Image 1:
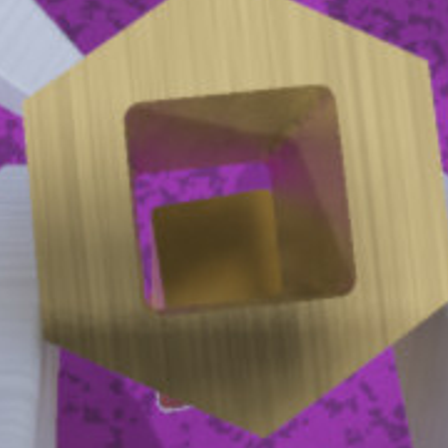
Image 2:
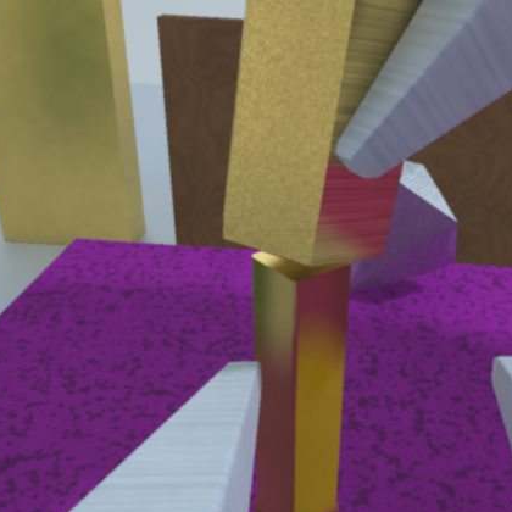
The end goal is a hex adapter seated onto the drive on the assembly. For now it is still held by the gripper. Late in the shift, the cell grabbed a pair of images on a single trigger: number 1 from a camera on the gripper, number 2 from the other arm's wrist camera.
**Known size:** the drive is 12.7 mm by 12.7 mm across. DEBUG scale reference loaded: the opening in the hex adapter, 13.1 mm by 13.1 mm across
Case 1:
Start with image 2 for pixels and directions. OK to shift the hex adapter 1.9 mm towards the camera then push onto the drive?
No. That move goes the wrong way. Swing the hex adapter's back end 8° left and 4° towards the camera, pivoting on its leading end. Turn it 4° counterclockwise, as seen from its back end. Move the hex adapter 1.9 mm away from the camera. Then guide it straight on.
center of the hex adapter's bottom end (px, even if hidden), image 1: (208, 235)
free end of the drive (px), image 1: (221, 257)
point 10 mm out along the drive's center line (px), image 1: (226, 238)
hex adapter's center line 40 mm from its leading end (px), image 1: (234, 206)
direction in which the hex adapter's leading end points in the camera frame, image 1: [0.01, 0.18, 0.98]
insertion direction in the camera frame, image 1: [0.01, 0.33, 0.94]
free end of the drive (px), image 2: (301, 258)
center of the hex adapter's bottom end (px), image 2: (300, 233)
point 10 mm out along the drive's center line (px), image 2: (302, 203)
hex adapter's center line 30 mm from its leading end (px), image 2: (331, 40)
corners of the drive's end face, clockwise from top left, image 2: (249, 255), (306, 237), (353, 262), (295, 283)
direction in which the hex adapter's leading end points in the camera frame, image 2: [-0.17, 0.89, 0.42]
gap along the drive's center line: 5.6 mm
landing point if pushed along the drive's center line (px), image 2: (300, 263)
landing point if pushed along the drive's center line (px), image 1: (205, 246)

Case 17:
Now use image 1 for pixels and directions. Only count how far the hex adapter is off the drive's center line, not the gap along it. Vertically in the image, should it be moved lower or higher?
Lower

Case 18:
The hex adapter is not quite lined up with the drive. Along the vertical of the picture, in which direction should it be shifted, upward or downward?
Downward
